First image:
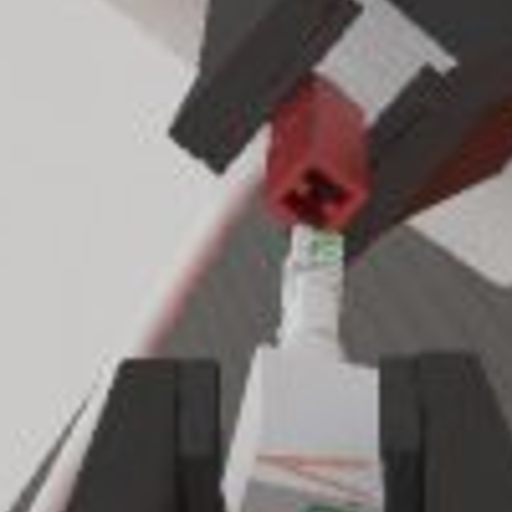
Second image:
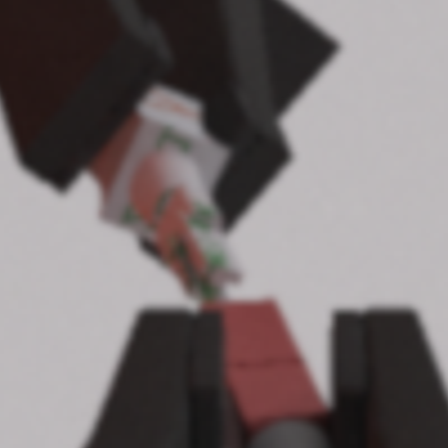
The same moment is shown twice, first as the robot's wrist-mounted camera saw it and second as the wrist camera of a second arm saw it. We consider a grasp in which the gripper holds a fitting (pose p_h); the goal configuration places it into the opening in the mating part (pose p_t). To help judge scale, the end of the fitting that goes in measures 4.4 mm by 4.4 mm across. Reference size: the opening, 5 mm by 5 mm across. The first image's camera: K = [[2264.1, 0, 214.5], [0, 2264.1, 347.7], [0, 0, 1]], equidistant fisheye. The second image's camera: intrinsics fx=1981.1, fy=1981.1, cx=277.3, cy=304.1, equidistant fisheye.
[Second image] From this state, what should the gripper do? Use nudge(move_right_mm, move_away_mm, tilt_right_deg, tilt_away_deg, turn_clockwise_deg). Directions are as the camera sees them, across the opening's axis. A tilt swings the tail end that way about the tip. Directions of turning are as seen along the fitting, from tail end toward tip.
nudge(0.0, -0.1, 2, -1, 26)

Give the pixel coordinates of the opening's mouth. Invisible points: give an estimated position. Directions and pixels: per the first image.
[315, 198]

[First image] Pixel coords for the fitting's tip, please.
[313, 250]

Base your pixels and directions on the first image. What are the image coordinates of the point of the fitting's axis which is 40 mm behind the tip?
[304, 481]

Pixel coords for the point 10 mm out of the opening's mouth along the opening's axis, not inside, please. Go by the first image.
[314, 239]

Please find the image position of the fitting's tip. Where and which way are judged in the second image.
[216, 286]

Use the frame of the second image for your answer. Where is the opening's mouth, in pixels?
[237, 338]

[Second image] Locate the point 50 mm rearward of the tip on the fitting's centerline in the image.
[141, 141]

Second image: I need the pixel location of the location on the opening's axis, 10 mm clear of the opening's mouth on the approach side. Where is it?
[220, 295]

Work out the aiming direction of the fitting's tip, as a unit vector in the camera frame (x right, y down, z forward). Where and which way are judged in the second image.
[0.21, 0.36, -0.91]

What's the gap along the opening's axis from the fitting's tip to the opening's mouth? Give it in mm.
12.5 mm

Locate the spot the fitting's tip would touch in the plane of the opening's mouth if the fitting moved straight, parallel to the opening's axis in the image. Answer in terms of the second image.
[238, 339]

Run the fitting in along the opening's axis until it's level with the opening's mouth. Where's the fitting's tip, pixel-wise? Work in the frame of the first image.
[314, 199]
